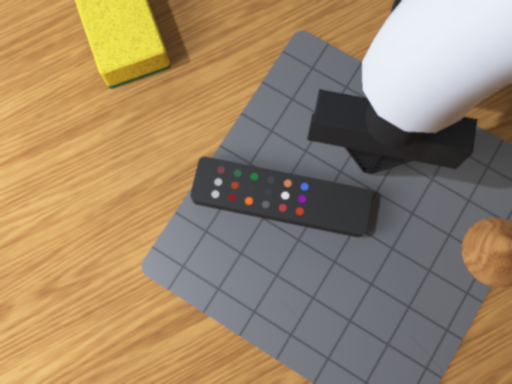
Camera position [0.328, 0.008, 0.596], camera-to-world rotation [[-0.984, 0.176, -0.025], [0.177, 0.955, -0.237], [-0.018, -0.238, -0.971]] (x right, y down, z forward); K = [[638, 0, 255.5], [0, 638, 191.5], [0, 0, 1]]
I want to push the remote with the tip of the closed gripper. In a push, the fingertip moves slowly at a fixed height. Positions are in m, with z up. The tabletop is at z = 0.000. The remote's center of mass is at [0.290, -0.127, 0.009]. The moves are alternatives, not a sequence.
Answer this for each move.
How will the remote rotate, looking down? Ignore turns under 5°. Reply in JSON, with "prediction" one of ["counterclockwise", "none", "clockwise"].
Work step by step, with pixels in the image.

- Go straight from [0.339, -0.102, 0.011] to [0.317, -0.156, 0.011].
Center of mass: [280, 196]
Path: [234, 230] to [247, 172]
Looking along the push, its line passes 0.036 m left of the center of mass.
Pushing on the left turns it clockwise.
Answer: {"prediction": "clockwise"}

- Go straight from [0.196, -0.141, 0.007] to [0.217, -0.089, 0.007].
Center of mass: [280, 196]
Path: [375, 165] to [365, 221]
Looking along the push, its line passes 0.082 m left of the center of mass.
Pushing on the left turns it clockwise.
Answer: {"prediction": "clockwise"}

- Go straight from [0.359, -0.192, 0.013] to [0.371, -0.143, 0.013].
Center of mass: [280, 196]
Path: [197, 143] to [193, 194]
Looking along the push, its line passes 0.082 m right of the center of mass.
Pushing on the right turns it counterclockwise.
Answer: {"prediction": "counterclockwise"}

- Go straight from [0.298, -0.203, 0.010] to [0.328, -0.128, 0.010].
Center of mass: [280, 196]
Path: [258, 123] to [240, 202]
Looking along the push, its line passes 0.036 m right of the center of mass.
Pushing on the right turns it counterclockwise.
Answer: {"prediction": "counterclockwise"}

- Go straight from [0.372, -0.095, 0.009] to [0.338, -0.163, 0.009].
Center of mass: [280, 196]
Path: [200, 244] to [224, 169]
Looking along the push, its line passes 0.059 m left of the center of mass.
Pushing on the left turns it clockwise.
Answer: {"prediction": "clockwise"}
